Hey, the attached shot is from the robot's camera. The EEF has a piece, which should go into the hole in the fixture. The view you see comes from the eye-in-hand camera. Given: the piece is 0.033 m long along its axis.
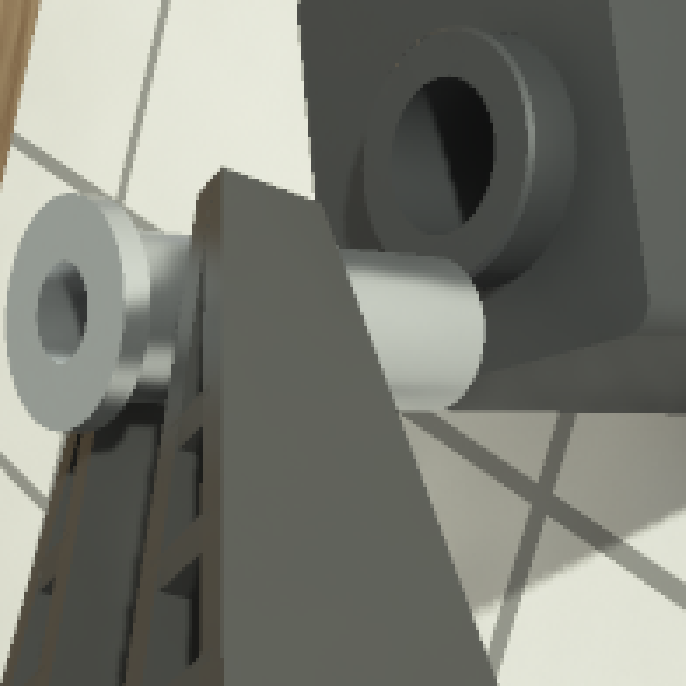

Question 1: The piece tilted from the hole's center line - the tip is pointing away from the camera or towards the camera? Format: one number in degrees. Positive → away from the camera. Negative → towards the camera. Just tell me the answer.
+1
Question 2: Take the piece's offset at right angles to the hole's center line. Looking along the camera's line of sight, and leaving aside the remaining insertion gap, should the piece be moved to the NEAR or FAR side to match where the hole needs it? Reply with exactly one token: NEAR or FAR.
FAR
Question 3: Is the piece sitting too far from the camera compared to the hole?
No
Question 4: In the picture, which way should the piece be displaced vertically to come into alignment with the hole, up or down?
Up
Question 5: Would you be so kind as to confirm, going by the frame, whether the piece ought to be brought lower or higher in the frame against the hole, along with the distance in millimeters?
Higher, 14.4 mm
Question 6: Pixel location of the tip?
(431, 333)
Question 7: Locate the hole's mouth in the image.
(441, 155)
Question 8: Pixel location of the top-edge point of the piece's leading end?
(438, 256)
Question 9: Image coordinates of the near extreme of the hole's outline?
(494, 156)
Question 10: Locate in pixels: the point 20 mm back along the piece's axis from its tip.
(221, 321)
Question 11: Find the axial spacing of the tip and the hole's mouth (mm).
6.7
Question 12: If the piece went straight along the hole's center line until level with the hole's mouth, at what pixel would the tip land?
(495, 336)
